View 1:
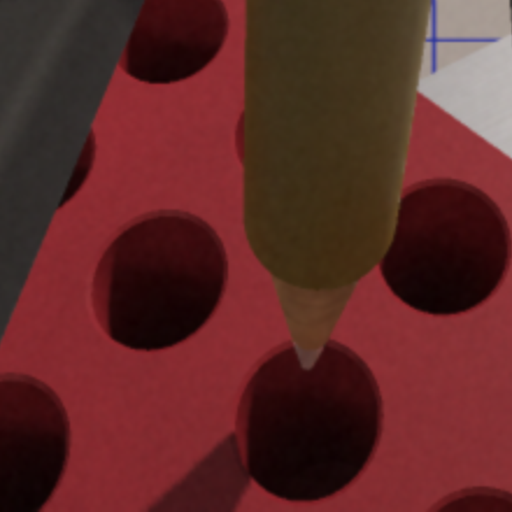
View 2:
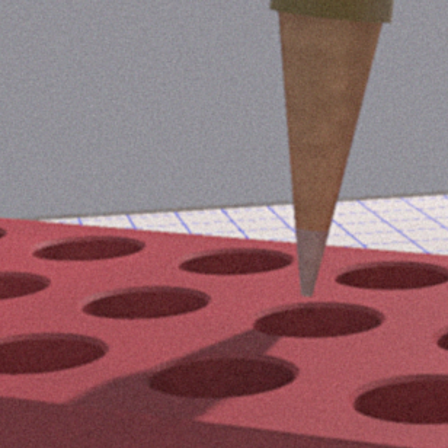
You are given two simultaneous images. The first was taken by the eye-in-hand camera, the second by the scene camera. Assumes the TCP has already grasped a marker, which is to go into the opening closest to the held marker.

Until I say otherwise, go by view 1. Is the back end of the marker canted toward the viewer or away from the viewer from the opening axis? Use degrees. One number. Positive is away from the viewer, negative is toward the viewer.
-2

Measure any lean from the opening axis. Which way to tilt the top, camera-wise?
Away from the camera.

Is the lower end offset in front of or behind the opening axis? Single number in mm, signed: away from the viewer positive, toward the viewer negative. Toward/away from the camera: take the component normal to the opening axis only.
4.9

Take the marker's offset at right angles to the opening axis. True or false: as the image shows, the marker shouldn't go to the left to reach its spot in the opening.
False
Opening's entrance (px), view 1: [306, 417]
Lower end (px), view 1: [307, 362]
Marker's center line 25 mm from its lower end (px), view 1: [316, 260]
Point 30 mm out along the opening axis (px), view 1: [281, 297]
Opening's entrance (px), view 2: [316, 319]
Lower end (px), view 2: [306, 295]
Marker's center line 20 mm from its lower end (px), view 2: [320, 140]
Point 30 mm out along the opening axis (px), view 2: [309, 79]
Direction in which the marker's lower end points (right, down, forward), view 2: [-0.11, 0.96, 0.27]
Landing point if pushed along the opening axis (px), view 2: [307, 309]
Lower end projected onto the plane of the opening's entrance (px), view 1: [308, 369]
